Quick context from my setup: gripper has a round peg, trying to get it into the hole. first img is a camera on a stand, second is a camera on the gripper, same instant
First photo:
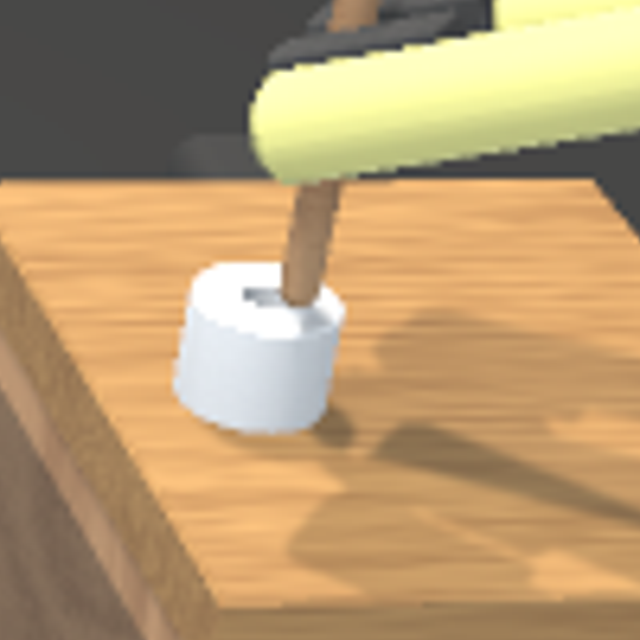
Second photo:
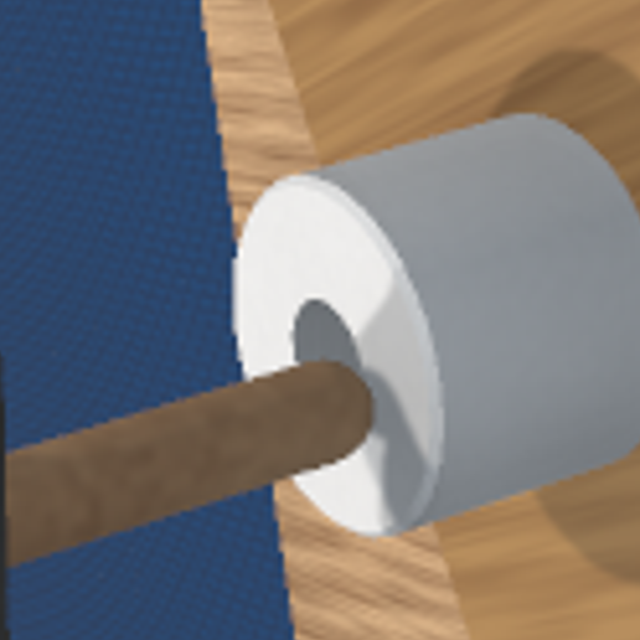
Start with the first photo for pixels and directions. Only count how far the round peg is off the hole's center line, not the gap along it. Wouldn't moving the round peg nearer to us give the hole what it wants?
No

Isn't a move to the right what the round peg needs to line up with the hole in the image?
No

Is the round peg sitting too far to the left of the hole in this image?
No
